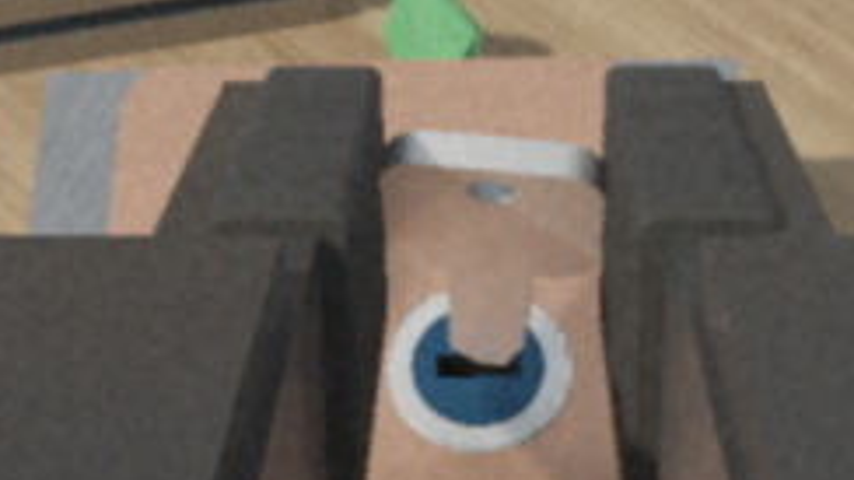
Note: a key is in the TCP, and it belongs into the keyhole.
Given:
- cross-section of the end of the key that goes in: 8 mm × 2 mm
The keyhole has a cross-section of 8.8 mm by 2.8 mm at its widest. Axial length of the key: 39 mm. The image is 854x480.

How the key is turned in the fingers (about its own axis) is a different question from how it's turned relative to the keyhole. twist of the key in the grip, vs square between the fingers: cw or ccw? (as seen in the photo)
cw

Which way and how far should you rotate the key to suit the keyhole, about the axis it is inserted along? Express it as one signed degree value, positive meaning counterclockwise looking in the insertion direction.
+8°

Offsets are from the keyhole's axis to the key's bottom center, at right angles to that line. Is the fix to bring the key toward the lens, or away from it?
Away from the lens, 3 mm.

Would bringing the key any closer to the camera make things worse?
Yes

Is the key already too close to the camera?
Yes

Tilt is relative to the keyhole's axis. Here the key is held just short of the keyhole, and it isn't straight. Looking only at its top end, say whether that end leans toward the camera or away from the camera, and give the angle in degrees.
Toward the camera, 3°

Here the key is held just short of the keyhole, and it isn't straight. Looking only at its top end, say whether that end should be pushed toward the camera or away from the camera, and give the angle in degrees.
Away from the camera, 3°

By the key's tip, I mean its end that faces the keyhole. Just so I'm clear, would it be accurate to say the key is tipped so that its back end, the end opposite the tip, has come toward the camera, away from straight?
Yes

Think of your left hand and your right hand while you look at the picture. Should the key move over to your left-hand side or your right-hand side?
It should move over to the left-hand side.

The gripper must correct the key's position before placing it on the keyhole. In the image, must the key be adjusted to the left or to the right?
To the left

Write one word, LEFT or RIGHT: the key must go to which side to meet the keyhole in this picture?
LEFT
